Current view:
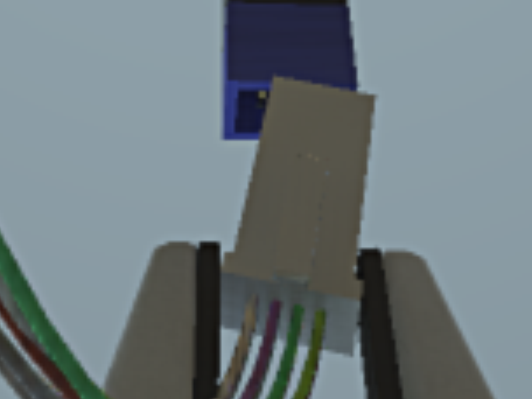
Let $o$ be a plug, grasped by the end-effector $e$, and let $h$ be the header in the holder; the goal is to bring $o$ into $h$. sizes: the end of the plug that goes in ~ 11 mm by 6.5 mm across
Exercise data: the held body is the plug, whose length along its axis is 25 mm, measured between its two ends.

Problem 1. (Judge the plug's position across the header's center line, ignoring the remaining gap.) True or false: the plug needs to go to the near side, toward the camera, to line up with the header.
False
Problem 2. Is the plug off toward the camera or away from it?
toward
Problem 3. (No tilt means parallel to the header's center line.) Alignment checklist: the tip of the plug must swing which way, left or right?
left
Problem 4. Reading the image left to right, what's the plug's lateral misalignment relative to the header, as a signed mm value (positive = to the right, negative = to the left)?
+4 mm
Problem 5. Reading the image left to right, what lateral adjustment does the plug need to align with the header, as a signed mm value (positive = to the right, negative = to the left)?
-4 mm
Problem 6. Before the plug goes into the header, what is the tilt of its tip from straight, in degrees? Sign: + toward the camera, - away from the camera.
-9°
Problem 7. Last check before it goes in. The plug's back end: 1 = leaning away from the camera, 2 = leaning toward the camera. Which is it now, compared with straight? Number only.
2
